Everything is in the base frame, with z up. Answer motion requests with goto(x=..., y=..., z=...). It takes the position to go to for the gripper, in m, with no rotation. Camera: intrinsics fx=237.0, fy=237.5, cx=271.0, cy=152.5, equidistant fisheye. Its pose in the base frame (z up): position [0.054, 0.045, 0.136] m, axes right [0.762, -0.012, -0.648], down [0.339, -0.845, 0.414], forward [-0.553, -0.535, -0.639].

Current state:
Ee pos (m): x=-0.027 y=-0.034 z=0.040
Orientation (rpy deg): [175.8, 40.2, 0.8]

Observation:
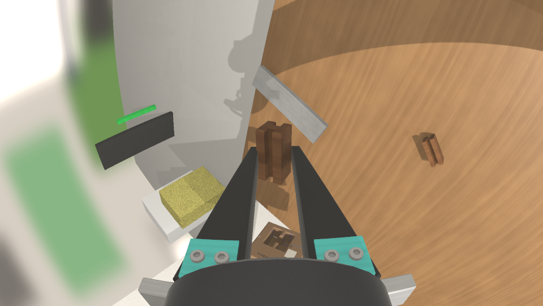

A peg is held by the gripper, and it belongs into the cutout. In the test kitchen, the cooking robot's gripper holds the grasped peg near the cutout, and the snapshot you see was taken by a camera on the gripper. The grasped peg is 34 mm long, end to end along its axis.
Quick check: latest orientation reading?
[175.8, 40.2, 0.8]
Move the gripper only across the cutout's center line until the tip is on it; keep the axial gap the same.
goto(x=-0.019, y=-0.034, z=0.041)
